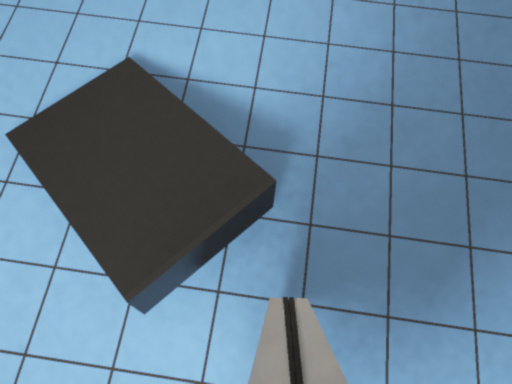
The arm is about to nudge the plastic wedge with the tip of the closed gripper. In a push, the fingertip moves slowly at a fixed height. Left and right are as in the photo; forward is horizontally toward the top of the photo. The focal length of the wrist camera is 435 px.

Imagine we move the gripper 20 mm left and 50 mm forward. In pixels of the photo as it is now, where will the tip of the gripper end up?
[222, 162]

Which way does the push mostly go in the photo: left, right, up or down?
up

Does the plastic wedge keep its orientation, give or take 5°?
No.
